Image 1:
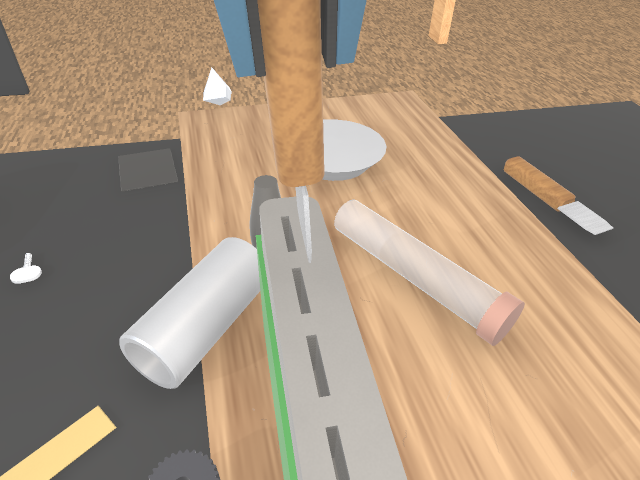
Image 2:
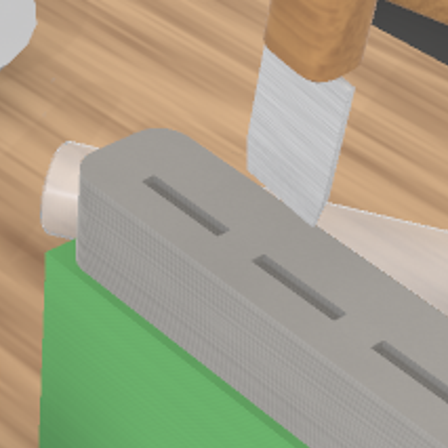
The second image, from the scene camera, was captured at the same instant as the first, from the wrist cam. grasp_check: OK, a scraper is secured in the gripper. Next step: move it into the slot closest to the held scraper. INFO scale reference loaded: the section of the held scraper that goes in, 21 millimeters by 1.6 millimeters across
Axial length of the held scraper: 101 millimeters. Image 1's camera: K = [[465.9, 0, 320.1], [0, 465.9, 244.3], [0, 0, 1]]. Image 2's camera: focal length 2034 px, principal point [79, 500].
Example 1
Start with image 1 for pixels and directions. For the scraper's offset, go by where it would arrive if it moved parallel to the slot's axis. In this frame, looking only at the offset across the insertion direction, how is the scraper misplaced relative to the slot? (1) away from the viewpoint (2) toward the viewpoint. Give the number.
1
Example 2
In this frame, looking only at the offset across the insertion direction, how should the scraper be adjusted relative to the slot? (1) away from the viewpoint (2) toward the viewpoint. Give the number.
2
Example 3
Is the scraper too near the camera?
No
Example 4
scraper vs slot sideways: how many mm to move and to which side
2 mm, left
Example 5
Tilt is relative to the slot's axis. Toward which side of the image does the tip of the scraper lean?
Right
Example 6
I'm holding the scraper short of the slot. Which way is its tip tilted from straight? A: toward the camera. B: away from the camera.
B
